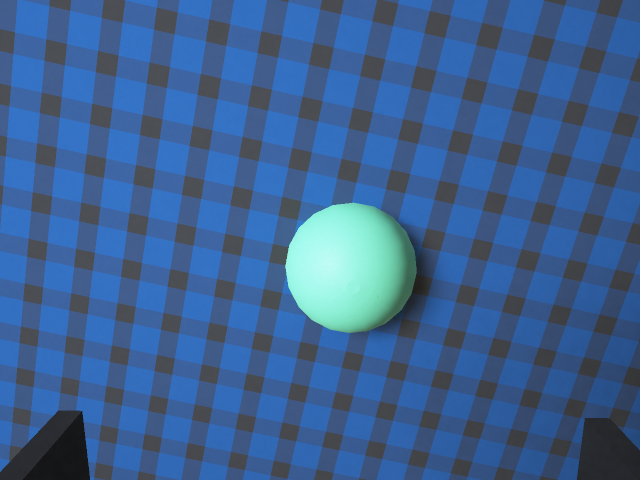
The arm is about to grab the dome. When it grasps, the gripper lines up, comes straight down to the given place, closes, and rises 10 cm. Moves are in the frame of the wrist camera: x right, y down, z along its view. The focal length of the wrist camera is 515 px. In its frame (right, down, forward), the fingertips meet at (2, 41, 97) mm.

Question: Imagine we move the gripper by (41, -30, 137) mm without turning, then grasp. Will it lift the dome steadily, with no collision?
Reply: No.

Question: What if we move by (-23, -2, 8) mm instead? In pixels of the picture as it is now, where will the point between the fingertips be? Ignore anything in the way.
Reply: (216, 432)

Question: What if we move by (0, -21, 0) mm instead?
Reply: (330, 343)

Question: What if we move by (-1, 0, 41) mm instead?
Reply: (324, 392)
